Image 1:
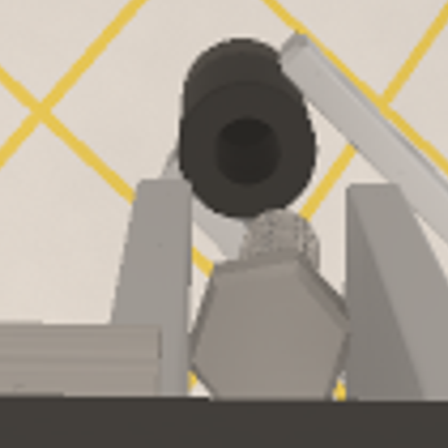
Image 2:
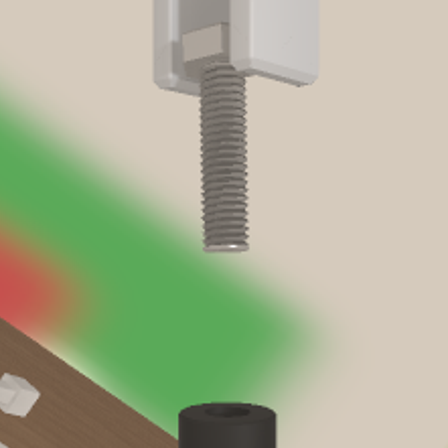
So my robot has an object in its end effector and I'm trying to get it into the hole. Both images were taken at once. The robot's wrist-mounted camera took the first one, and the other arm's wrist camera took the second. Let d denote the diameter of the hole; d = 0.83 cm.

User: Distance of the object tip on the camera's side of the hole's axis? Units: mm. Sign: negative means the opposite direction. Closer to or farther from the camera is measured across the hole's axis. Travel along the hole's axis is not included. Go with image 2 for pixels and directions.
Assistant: 4.5
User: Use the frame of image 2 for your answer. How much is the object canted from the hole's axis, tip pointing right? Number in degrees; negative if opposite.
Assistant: 1
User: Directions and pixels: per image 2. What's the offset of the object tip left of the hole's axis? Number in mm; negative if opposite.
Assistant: 0.3
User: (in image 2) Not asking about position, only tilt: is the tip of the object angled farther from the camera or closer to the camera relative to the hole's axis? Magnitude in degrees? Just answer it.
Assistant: 5° closer
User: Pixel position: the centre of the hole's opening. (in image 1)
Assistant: (247, 151)
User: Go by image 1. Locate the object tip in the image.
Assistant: (281, 246)
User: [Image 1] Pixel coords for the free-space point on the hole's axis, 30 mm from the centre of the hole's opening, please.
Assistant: (254, 217)
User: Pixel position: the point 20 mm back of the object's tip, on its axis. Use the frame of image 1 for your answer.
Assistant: (274, 297)
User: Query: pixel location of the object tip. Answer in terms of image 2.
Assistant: (225, 250)
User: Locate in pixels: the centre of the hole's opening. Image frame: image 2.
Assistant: (227, 411)
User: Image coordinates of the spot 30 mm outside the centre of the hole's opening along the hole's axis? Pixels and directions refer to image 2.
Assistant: (227, 238)
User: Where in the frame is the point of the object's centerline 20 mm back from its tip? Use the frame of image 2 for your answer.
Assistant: (223, 130)
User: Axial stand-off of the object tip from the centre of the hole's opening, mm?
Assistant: 27.9 mm
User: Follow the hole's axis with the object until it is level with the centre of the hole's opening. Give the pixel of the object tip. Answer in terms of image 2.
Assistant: (225, 417)
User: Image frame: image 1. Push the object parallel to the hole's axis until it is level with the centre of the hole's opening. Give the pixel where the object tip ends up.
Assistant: (270, 180)
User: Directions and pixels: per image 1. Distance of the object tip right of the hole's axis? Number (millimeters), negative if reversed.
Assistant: 2.8
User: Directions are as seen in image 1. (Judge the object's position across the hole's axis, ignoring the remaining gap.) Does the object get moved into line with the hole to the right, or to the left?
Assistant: left
